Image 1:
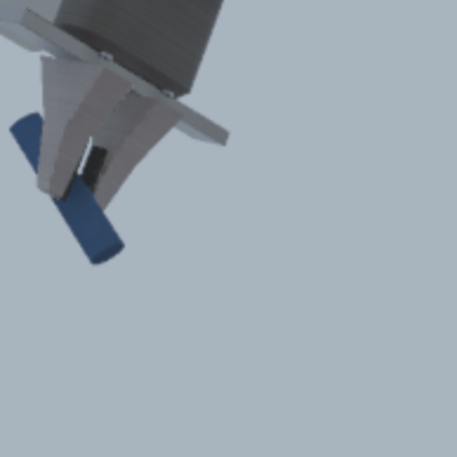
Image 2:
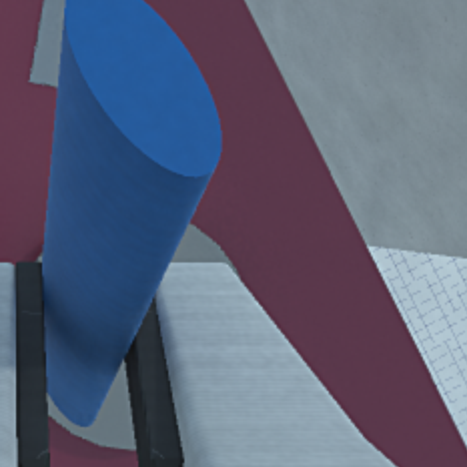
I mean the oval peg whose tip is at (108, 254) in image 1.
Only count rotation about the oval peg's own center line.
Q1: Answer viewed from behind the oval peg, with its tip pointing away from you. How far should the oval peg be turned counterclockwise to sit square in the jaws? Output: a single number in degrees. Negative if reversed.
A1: -26
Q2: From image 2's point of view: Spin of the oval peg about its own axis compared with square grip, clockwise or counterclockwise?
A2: Counterclockwise
